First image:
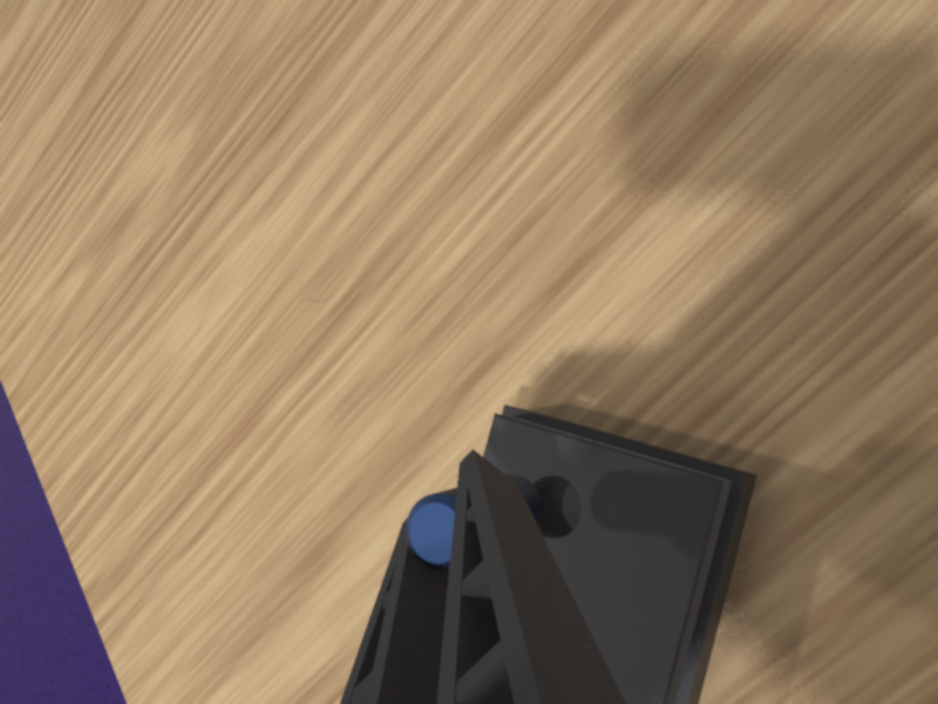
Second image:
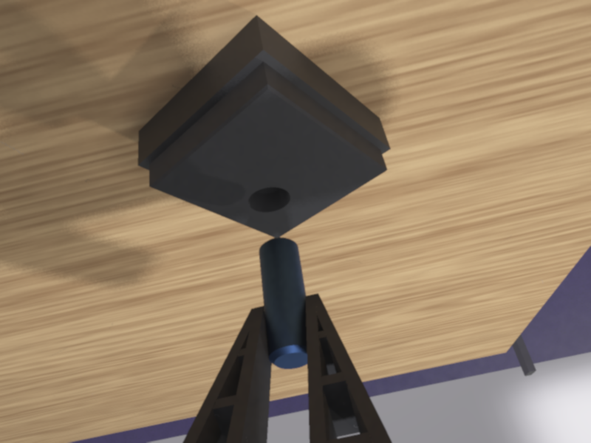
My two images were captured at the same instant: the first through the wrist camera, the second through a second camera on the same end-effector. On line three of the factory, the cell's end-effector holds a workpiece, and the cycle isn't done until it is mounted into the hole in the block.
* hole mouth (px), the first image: [552, 506]
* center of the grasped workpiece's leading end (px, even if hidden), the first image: [514, 503]
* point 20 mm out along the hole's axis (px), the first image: [516, 508]
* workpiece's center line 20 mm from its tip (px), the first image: [480, 516]
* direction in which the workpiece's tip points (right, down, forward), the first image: [0.39, 0.06, 0.92]
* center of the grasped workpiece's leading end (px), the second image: [278, 247]
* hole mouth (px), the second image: [269, 200]
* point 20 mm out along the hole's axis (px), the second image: [277, 249]
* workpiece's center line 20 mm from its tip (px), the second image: [284, 298]
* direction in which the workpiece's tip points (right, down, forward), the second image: [-0.12, -0.75, 0.65]
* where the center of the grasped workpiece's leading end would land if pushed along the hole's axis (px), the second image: [271, 202]
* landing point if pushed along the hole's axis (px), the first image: [547, 502]

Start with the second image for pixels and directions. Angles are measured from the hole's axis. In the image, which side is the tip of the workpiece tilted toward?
Right

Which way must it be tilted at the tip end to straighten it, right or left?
left

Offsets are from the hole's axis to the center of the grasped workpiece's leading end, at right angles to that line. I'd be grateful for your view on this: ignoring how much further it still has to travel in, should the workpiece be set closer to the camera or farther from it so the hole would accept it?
closer

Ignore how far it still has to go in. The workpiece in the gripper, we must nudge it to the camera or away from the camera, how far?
To the camera, 1.5 mm.

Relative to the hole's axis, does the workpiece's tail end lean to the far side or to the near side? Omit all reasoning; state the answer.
near side

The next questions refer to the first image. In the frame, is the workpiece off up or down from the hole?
up

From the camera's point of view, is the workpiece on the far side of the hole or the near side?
The far side

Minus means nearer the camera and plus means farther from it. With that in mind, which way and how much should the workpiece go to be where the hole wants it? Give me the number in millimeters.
-1.1 mm
